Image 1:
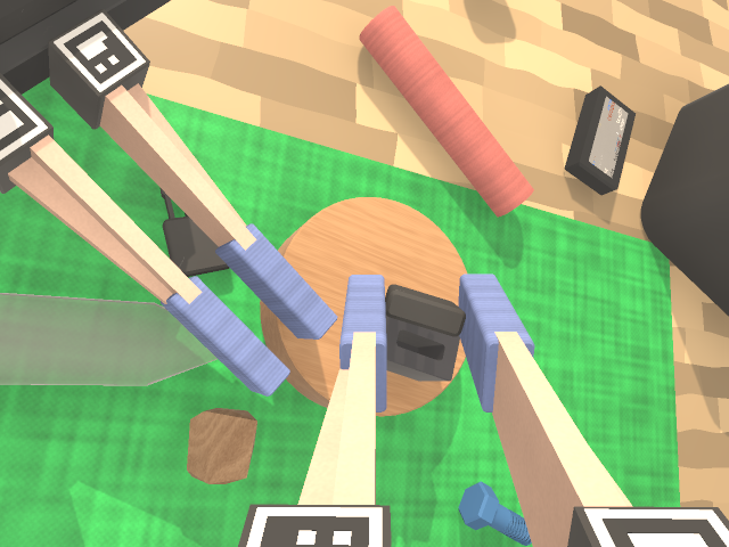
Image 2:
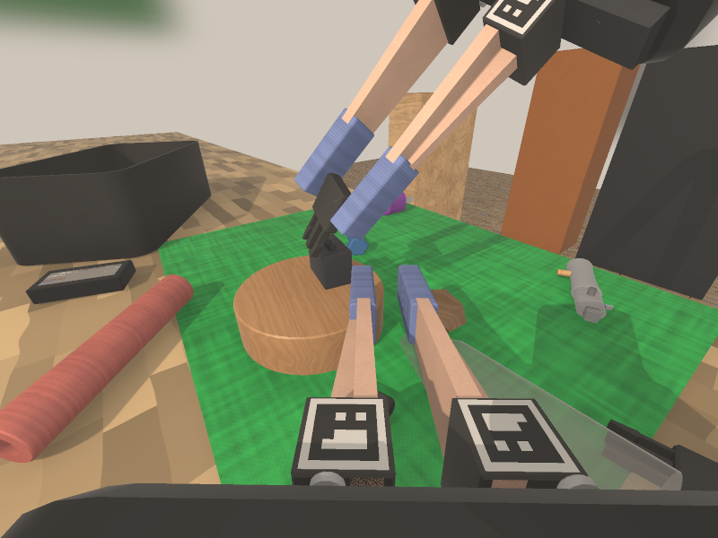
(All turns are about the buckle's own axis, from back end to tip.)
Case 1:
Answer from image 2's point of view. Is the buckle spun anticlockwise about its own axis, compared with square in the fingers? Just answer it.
no

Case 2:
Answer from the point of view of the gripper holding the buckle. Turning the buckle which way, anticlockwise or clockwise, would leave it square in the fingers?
anticlockwise

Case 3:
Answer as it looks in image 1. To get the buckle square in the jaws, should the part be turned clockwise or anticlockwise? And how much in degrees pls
17° anticlockwise

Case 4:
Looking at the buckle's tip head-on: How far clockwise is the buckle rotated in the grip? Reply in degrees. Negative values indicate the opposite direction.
-17
